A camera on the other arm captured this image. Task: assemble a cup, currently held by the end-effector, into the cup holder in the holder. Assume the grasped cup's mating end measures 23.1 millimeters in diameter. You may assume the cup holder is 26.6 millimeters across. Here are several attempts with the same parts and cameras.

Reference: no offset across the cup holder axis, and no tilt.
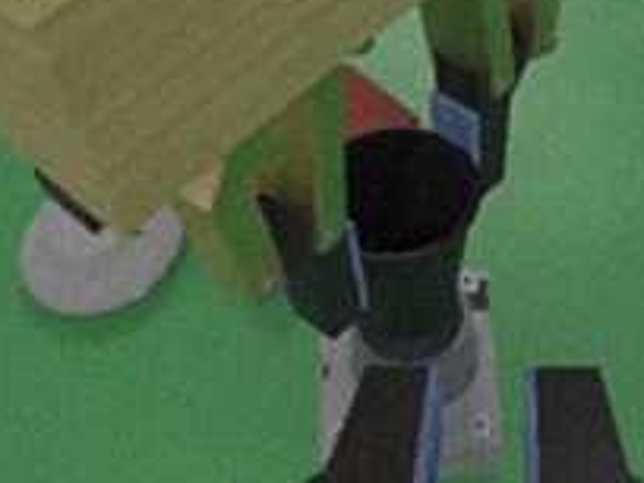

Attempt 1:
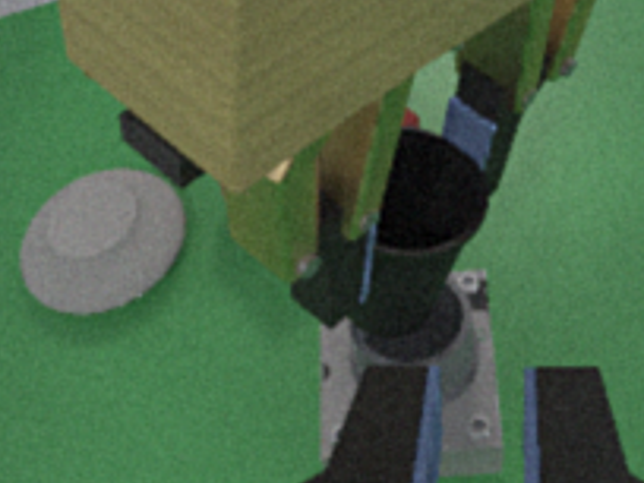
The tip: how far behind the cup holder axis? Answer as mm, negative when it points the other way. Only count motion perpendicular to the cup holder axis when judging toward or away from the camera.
3

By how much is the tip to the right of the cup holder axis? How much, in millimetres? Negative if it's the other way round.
-5

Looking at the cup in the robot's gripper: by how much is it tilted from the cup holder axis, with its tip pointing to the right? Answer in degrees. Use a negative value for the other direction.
-10

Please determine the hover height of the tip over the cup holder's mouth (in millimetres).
5 mm

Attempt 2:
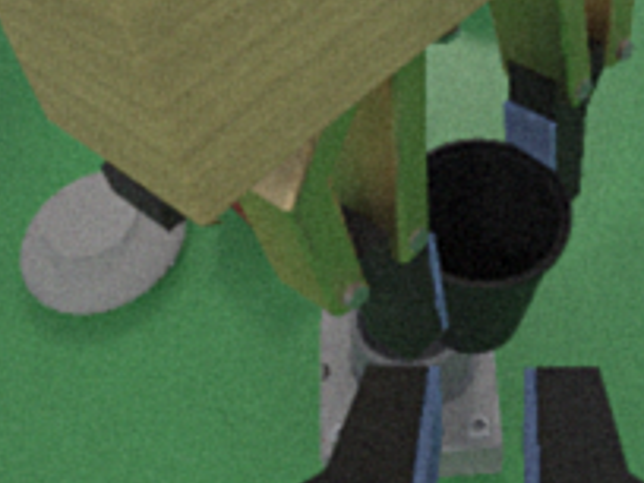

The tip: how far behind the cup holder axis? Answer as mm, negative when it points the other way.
-7

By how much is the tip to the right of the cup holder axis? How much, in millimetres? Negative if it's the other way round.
15

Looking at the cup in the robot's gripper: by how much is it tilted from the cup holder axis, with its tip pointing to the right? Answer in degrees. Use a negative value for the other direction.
-3

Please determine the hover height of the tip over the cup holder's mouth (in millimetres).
11 mm

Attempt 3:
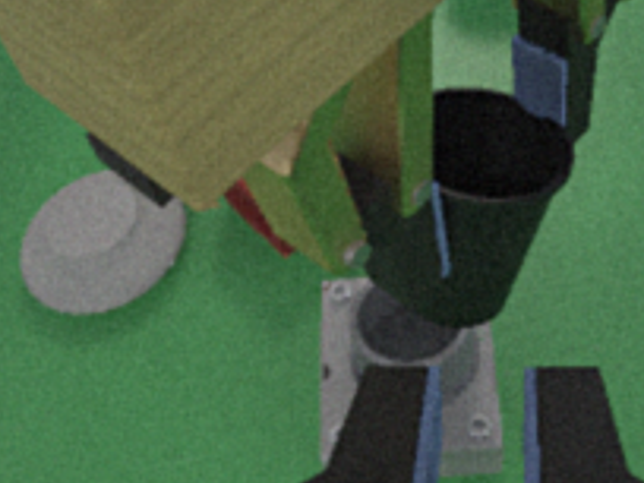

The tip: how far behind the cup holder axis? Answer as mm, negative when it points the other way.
-11

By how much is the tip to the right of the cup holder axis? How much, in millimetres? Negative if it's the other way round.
11

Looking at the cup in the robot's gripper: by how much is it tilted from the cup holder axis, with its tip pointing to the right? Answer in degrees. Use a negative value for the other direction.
-10

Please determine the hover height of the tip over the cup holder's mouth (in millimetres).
26 mm

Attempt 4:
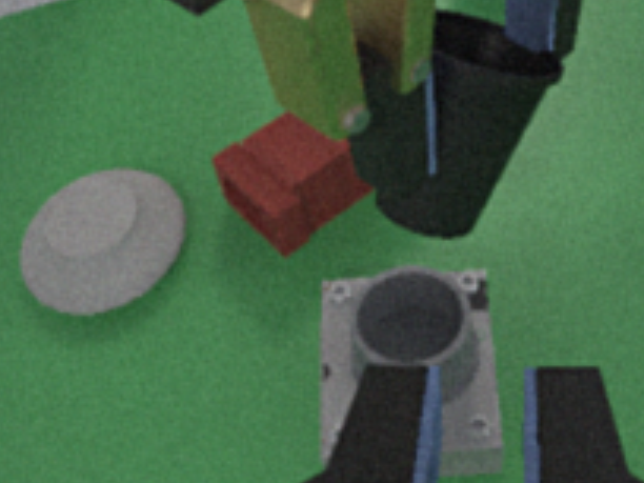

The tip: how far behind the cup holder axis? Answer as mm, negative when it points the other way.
6

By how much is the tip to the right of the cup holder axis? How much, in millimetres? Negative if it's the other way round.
6

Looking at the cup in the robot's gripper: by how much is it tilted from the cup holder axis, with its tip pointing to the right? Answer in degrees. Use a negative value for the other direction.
-20

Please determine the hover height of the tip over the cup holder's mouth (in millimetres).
33 mm

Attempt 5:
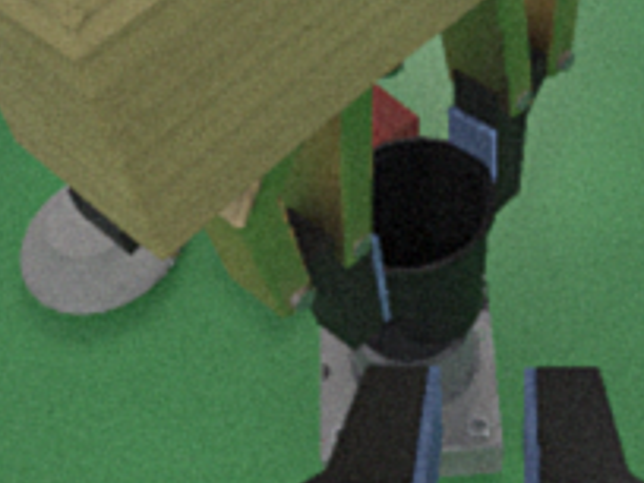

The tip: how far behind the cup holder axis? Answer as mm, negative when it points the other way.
1

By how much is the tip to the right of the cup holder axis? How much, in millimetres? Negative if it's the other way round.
7

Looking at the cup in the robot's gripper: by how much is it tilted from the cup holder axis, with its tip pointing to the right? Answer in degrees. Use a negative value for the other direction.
5

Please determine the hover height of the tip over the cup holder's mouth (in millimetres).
3 mm

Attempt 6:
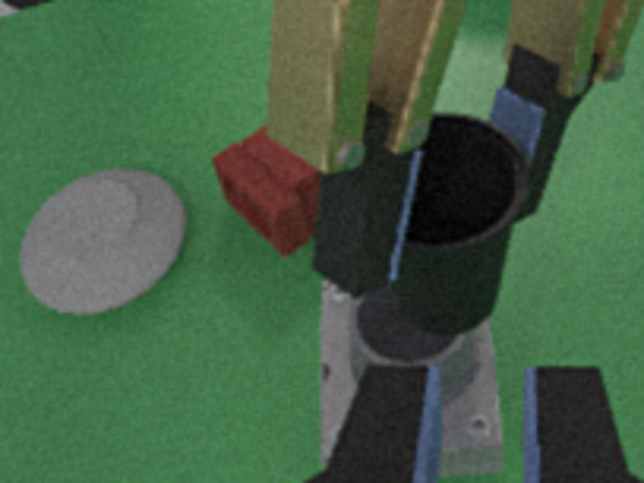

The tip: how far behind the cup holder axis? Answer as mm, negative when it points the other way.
-5

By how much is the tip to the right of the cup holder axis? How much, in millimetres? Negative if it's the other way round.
10

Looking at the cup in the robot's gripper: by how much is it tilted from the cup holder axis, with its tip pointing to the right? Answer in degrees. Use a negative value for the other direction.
1

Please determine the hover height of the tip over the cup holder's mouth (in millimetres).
15 mm
